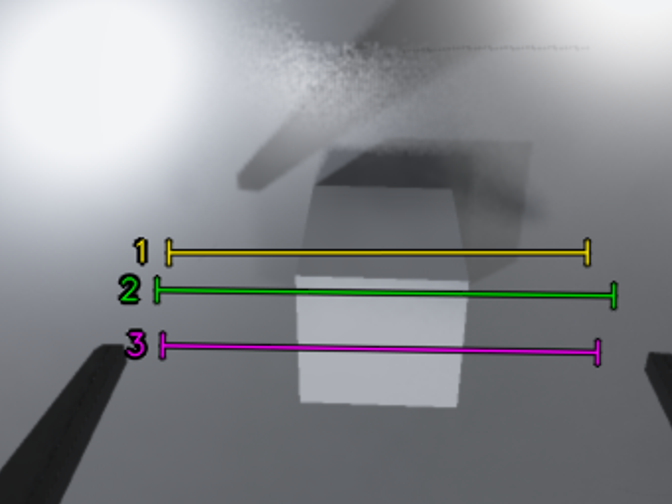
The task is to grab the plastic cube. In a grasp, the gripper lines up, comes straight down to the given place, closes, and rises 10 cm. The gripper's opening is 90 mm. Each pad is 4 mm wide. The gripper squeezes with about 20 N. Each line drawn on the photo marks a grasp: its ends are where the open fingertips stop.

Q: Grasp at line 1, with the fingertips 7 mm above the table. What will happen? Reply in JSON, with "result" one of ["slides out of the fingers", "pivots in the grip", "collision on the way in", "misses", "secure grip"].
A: {"result": "secure grip"}
